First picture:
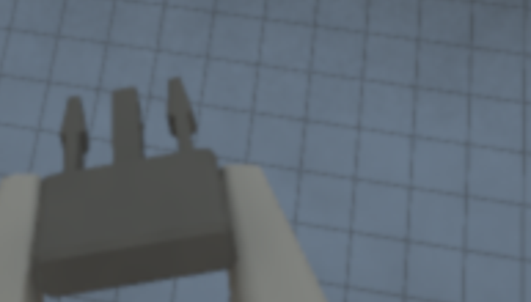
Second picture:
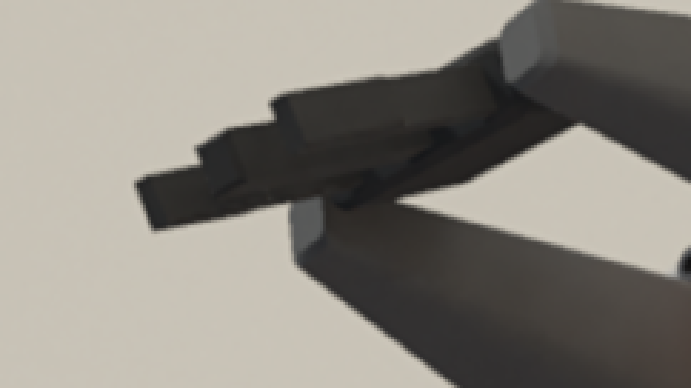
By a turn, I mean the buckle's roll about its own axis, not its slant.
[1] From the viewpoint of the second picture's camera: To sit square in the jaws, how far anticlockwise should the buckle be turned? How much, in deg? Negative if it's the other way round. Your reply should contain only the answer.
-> 9
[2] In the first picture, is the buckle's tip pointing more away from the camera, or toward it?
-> away
